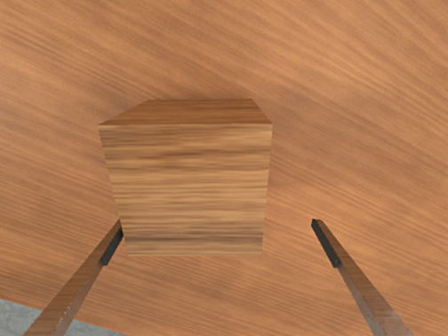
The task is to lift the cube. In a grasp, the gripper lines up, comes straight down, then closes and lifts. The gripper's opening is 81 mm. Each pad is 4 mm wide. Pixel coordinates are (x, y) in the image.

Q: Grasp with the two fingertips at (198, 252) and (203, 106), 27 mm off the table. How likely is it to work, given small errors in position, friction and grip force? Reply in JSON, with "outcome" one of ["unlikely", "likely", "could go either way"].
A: {"outcome": "could go either way"}
